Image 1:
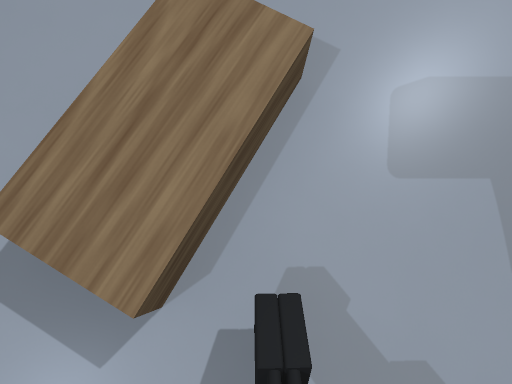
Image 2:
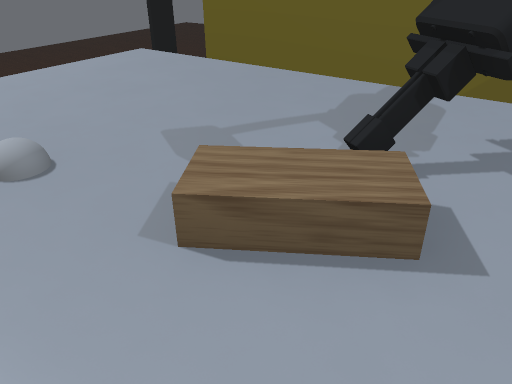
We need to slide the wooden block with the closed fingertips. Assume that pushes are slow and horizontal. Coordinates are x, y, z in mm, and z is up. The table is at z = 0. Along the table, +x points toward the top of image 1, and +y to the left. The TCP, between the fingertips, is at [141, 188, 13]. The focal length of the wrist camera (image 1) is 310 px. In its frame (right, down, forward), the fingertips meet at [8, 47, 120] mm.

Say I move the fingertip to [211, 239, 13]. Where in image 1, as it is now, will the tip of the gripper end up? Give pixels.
[159, 143]

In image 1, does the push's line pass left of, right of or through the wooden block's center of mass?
Left of it

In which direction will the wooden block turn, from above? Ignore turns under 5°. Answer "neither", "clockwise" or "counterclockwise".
clockwise

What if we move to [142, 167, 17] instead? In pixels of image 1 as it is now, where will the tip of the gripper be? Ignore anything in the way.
[332, 309]

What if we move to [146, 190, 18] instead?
[271, 300]
